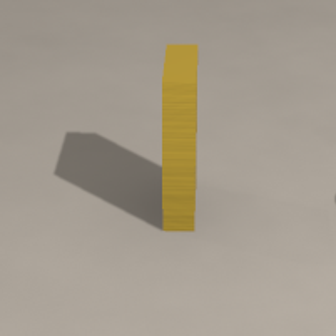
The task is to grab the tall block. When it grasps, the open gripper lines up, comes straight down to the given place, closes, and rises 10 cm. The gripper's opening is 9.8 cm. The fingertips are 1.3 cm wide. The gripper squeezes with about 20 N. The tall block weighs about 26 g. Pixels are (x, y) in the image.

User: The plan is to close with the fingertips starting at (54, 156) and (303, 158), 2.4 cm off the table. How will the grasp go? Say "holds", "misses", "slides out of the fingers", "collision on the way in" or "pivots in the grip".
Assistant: holds
